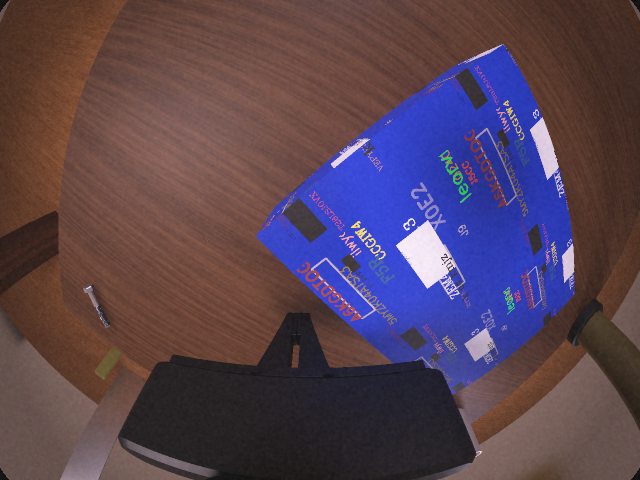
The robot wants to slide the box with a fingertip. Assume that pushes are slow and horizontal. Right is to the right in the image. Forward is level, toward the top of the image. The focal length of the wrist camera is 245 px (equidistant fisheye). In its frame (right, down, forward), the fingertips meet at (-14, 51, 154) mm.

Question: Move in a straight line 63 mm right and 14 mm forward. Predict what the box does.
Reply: It slides along with almost no turn.

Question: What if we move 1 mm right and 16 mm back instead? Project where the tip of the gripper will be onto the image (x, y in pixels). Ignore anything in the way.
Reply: (301, 334)

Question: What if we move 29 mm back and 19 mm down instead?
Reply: (302, 329)
